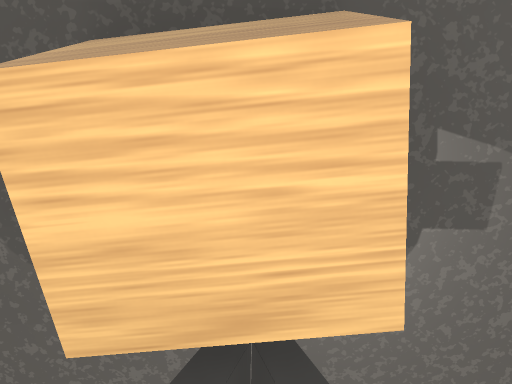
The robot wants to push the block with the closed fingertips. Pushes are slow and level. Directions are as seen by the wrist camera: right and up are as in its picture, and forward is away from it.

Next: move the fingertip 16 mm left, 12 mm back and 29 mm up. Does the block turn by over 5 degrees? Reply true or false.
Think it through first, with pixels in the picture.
The push goes from (251, 328) to (177, 215).
In the picture, it goes mostly up.
The center of mass is at (222, 162). Projected to the push's height, it's at (225, 150).
The push's line passes left of the center of mass.
Pushing up, left of the center of mass, turns it clockwise.
Answer: true

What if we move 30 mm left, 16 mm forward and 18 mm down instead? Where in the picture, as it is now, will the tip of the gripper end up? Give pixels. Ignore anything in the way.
(146, 375)

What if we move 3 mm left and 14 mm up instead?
(239, 271)

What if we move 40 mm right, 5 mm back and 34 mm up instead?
(422, 190)
